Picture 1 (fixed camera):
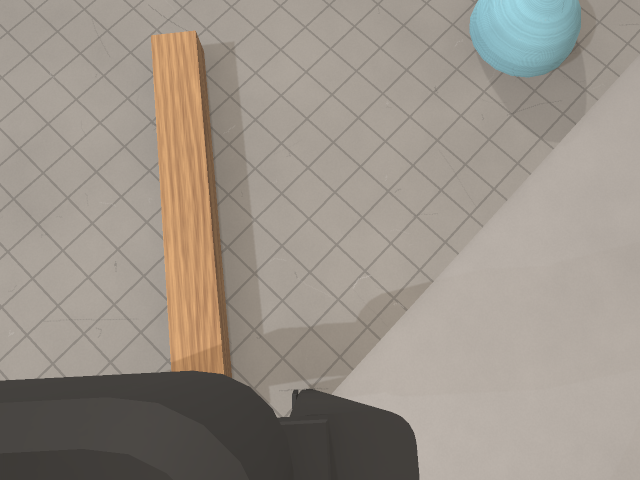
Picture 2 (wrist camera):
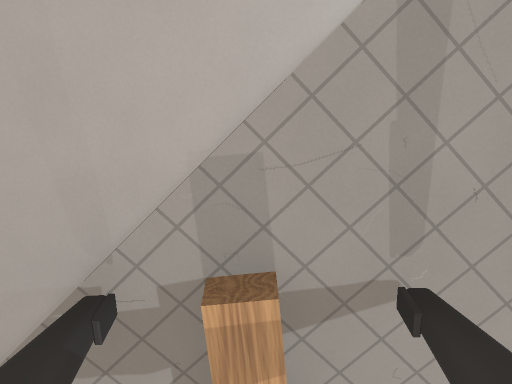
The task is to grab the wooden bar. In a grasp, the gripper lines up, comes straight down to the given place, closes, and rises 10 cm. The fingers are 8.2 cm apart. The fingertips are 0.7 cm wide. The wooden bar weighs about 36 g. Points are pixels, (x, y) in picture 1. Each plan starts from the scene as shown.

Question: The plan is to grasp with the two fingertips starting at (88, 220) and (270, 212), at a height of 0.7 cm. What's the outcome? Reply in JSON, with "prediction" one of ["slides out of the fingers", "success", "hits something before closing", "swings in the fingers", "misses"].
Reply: {"prediction": "success"}

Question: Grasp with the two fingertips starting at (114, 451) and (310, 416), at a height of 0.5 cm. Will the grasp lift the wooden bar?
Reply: No

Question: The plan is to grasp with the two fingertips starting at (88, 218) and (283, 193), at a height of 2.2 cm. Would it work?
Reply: No

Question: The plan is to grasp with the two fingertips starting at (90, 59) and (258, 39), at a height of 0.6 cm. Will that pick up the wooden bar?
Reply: Yes

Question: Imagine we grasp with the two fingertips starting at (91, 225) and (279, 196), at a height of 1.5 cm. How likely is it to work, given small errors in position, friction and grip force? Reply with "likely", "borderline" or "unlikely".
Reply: borderline

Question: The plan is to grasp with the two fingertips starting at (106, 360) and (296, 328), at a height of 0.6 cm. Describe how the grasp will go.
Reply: It's held firmly, and lifts cleanly.
